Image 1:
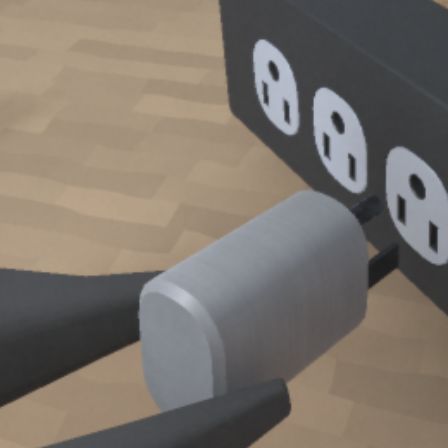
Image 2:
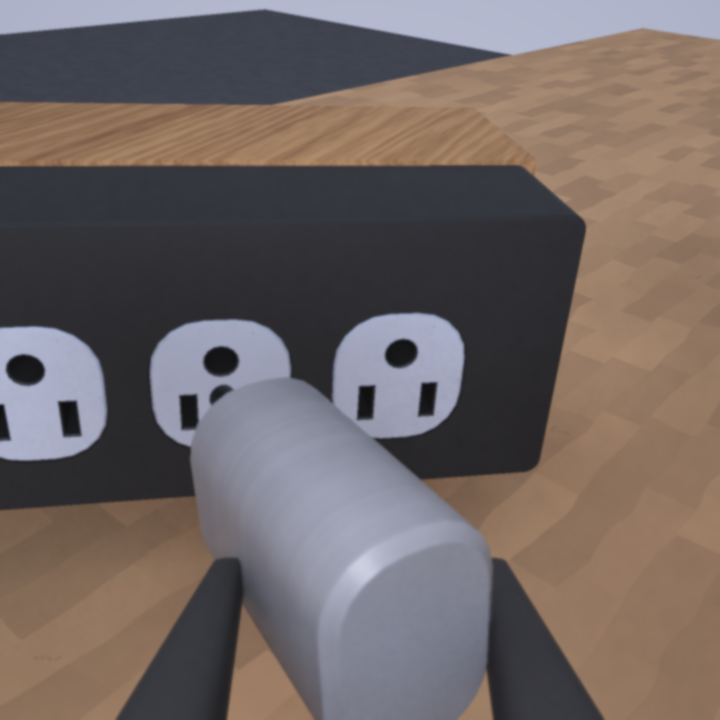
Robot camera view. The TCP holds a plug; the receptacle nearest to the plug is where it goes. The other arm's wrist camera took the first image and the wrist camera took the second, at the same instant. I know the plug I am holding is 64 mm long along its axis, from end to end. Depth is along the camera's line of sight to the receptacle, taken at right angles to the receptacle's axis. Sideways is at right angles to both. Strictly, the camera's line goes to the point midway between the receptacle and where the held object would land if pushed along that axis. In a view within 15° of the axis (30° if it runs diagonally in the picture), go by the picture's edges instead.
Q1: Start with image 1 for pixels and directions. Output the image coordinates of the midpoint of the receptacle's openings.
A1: (417, 206)

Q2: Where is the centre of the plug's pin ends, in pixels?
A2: (375, 225)

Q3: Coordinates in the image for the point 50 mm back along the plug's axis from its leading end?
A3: (227, 328)

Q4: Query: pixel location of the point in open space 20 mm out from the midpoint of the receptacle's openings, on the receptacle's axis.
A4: (348, 237)

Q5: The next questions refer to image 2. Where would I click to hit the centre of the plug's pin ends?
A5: (224, 425)

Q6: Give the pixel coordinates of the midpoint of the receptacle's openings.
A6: (222, 388)

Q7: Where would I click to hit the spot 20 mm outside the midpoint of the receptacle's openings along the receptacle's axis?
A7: (226, 450)

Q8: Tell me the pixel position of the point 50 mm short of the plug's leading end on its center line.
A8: (360, 585)

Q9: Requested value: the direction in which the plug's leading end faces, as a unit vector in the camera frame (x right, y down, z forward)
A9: [-0.48, -0.35, 0.80]

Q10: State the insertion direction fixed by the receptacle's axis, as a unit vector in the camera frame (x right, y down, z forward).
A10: [-0.18, -0.50, 0.85]

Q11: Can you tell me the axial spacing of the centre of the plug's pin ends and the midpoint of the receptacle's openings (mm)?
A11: 12.3 mm

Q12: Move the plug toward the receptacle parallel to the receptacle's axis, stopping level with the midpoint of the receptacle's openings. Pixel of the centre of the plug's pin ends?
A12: (222, 388)

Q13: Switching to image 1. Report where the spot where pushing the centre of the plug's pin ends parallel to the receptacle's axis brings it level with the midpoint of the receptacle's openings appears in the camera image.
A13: (417, 206)

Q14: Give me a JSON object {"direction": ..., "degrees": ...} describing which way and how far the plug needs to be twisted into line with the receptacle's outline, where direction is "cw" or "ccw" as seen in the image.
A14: {"direction": "cw", "degrees": 3}

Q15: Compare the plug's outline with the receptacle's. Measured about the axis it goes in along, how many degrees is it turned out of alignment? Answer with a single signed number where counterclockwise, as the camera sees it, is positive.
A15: +3 degrees

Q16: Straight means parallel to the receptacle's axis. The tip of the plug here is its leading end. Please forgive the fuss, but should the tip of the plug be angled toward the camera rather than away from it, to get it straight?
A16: Yes

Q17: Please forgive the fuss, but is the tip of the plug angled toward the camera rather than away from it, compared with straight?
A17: No
